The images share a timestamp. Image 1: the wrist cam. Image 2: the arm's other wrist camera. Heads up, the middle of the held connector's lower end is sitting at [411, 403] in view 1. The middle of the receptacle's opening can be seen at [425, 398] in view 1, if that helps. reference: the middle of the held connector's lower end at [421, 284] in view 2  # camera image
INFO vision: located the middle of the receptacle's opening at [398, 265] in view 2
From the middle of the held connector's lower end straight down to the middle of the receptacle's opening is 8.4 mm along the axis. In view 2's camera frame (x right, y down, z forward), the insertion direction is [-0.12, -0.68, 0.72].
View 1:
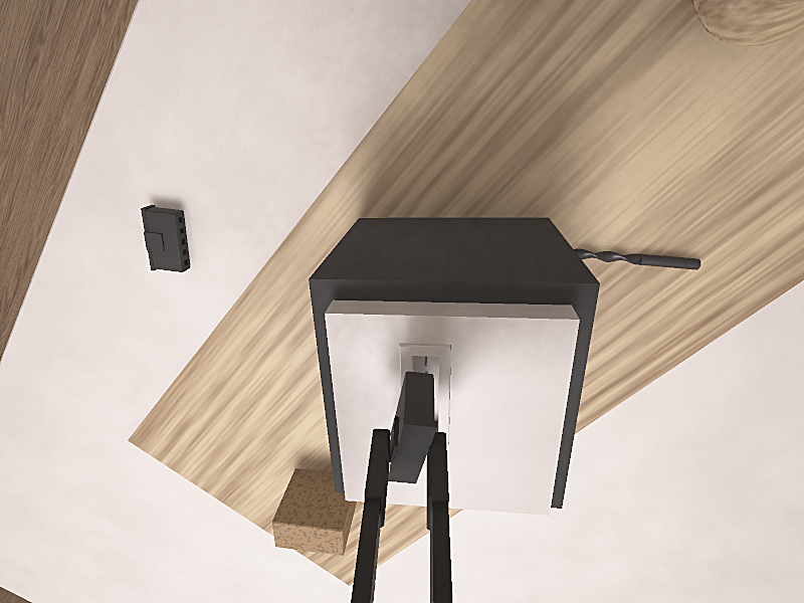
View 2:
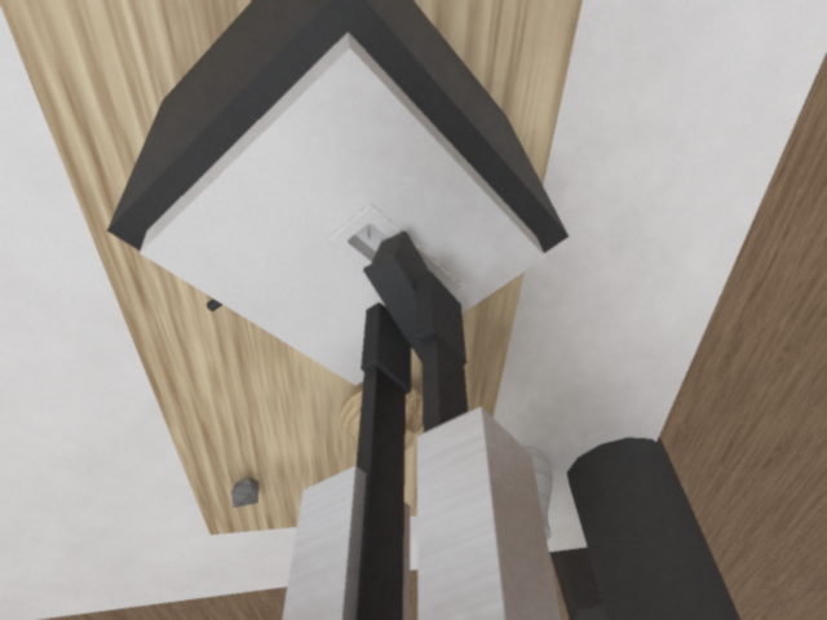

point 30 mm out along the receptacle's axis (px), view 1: [418, 464]
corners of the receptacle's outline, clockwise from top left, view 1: [410, 355], [439, 356], [438, 438], [412, 436]
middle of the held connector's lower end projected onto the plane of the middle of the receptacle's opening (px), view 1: [413, 387]
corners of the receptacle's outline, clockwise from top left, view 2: [345, 241], [369, 221], [446, 286], [423, 303]
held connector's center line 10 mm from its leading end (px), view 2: [416, 302]
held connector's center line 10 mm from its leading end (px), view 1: [410, 431]
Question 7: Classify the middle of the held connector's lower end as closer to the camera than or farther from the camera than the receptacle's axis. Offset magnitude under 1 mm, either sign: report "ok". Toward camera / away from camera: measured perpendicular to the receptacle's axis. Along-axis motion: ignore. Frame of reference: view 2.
farther
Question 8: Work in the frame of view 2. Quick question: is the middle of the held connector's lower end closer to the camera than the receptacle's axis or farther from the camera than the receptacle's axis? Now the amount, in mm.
2 mm farther
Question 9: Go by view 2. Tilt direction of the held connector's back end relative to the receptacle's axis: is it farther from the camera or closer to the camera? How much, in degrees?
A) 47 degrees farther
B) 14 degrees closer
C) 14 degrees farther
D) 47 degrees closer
B
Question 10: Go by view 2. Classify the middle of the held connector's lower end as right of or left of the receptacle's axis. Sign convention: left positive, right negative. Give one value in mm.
-6
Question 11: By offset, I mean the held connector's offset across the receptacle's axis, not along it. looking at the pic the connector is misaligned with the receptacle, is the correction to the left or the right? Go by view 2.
to the left
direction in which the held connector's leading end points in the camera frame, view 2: [0.15, -0.51, 0.85]
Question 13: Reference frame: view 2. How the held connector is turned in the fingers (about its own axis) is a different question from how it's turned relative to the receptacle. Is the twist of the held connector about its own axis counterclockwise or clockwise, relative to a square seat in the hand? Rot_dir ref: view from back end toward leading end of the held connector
clockwise
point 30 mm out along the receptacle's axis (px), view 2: [410, 339]
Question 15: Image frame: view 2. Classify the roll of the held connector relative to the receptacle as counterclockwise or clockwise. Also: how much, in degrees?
11 degrees clockwise
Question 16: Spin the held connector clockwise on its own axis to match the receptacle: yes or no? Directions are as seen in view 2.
no
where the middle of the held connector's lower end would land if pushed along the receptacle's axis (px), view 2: [417, 265]
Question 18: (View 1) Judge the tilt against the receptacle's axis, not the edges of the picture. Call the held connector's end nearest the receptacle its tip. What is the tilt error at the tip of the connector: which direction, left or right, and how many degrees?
Left, 6°
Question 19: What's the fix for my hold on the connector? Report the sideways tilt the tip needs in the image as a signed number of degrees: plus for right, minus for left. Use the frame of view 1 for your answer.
6°
